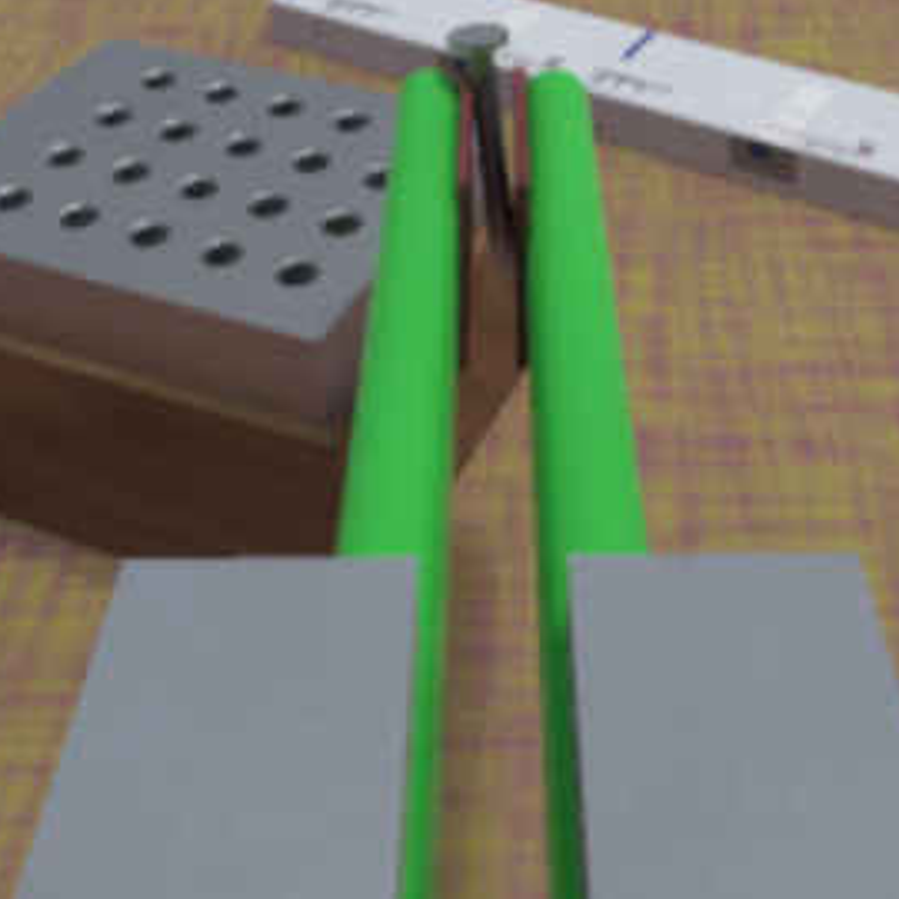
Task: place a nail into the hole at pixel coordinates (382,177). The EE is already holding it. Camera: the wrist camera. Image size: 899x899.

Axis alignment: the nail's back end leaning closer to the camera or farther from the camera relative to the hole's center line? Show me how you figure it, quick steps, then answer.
If it were straight, the nail would be seen about 52° from end-on
It's seen about 60° from end-on
Its back end leans 60 - 52 = 8° farther from the camera, so its tip points closer to the camera
Answer: Farther
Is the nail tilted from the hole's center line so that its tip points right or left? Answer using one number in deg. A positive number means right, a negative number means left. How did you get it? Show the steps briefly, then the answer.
Tip at (508, 287)
30 mm back along its center line: (478, 43)
If it were straight, that would be at (498, 58)
The difference has a component of 17.2 px left
At about 9.31 px/mm, that's 17.2 / 9.31 = 1.8 mm
Its back end leans asin(1.8 / 30) = 3° that way, so its tip points right
Answer: 3
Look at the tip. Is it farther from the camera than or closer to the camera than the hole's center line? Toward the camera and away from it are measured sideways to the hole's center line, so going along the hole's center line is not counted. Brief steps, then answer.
Tip at (508, 287), hole at (382, 177)
Gap along the axis ≈ 7.1 mm
Pushed straight in, it lands at (510, 337)
Its miss has a component of 168.7 px closer to the camera
Scale that way ≈ 4.82 px/mm
Offset = 168.7 / 4.82 = 35.0 mm
Answer: Closer
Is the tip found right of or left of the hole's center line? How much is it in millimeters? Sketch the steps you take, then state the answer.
Tip at (508, 287), hole at (382, 177)
Gap along the axis ≈ 7.1 mm
Pushed straight in, it lands at (510, 337)
Its miss has a component of 116.8 px right
Scale that way ≈ 7.97 px/mm
Offset = 116.8 / 7.97 = 14.7 mm
Answer: 14.7 mm right
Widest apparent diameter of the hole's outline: 37 px
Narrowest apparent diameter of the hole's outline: 20 px
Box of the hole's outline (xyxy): [364, 167, 400, 187]
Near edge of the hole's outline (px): (382, 187)
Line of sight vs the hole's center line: 56°
